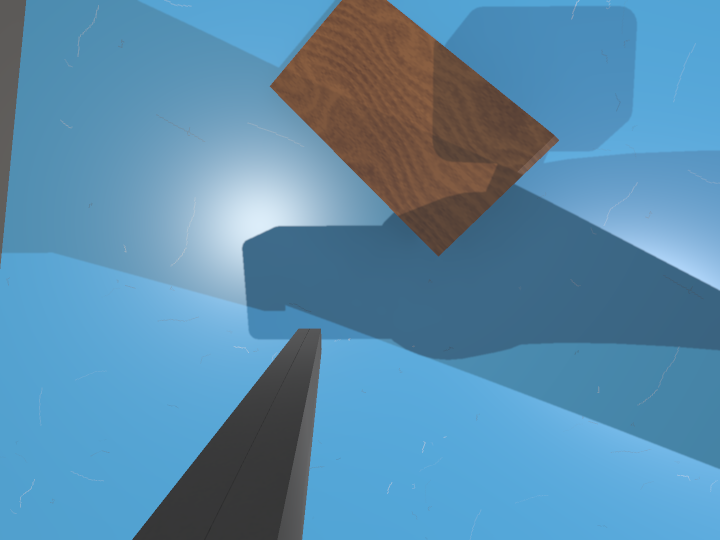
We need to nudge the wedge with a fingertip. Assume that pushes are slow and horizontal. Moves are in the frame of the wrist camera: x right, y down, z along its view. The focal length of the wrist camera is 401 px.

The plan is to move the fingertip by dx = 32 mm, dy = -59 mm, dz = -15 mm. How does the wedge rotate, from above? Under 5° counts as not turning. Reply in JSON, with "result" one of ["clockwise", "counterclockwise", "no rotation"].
{"result": "no rotation"}
